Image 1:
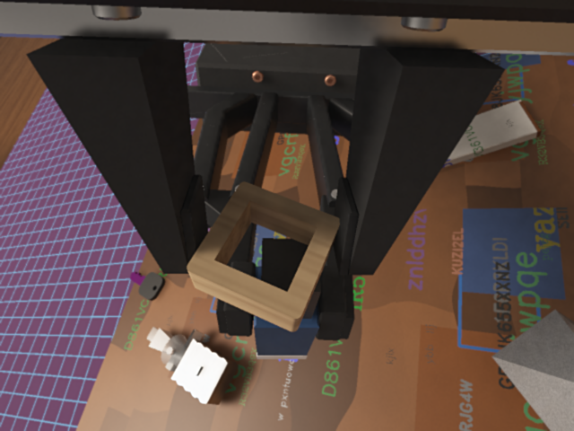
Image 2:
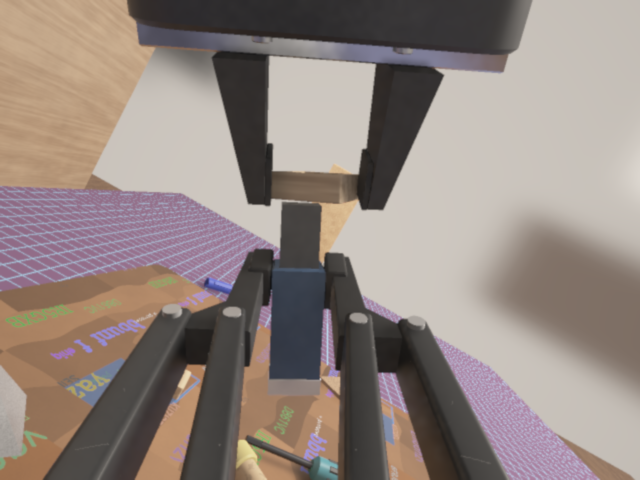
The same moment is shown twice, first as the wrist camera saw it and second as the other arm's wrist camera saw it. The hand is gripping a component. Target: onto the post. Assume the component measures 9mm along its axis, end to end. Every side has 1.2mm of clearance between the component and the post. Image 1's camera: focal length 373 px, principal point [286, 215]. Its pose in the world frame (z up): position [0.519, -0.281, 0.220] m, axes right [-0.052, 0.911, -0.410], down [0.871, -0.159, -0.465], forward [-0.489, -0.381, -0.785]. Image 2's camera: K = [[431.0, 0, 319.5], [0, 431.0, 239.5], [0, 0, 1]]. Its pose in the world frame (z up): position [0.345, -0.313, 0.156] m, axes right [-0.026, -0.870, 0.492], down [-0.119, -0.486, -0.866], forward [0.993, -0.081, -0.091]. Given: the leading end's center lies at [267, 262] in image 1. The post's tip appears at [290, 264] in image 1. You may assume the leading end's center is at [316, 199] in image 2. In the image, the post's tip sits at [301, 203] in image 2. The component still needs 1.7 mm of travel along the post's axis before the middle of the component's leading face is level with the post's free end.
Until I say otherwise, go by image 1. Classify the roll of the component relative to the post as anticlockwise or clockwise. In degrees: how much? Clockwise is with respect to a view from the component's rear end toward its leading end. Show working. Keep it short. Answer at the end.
Across its leading end, its midline runs from [219, 242] to [317, 283]
Matched to the post, that would run from [213, 261] to [320, 262]
So it's rolled about 24° clockwise
Answer: 24° clockwise
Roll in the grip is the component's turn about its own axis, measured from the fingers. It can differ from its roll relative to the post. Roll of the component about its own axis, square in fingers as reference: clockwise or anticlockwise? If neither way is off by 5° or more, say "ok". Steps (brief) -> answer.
Across its leading end, its midline runs from [219, 242] to [317, 283]
Square in the fingers, that would run from [213, 261] to [320, 262]
So it's rolled about 24° clockwise
Answer: Clockwise
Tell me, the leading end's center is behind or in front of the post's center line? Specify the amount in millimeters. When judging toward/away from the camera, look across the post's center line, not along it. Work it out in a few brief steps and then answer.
Image 1: leading end at [267, 262], post at [290, 264]
Image 2: leading end at [316, 199], post at [301, 203]
Let g be the gap along the axis, d the offset away from image 1's camera, and s the offset to the right in image 1
s ≈ -5.1 mm
In image 1 it looks -0.3 mm out along the axis: 0.41 g + 0.91 d + 0.07 s = -0.3
In image 2 it looks 1.7 mm out along the axis: 1.0 g - 0.07 d = 1.7
Solving: g = 1.7 mm, d = -0.7 mm
Answer: 0.7 mm in front
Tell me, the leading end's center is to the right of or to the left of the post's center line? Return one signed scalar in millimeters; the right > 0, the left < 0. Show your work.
Leading end at [267, 262], post at [290, 264]
Gap along the axis ≈ 1.7 mm
Pushed straight on, it lands at [267, 265]
Its miss has a component of 23.1 px to the left
Scale that way ≈ 4.53 px/mm
Offset = 23.1 / 4.53 = 5.1 mm
Answer: -5.1
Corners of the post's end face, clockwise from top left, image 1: [262, 238], [317, 238], [321, 292], [260, 291]
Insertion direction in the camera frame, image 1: [-0.04, 0.52, 0.85]
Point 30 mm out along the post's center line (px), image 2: [305, 109]
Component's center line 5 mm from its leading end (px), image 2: [317, 184]
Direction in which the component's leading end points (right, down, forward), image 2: [-0.05, 0.98, 0.17]
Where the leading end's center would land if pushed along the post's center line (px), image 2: [316, 204]
